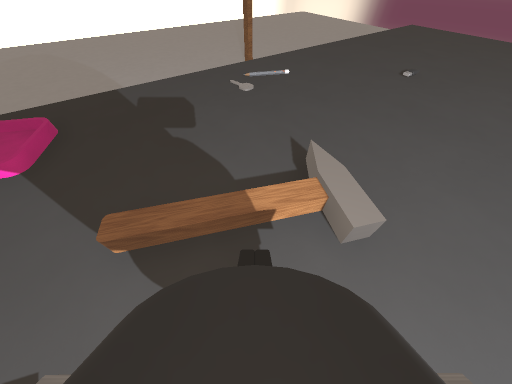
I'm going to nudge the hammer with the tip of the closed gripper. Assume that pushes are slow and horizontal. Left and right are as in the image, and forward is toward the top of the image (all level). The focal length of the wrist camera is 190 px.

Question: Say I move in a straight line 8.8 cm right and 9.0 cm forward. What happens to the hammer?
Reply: It slides, and turns clockwise by about 15° (seen from above).

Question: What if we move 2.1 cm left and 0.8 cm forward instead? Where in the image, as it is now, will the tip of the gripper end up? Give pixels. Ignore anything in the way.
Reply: [227, 248]

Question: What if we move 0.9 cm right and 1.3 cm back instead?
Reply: [268, 277]

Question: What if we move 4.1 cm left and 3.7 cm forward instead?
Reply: [207, 215]

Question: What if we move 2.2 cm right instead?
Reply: [285, 259]
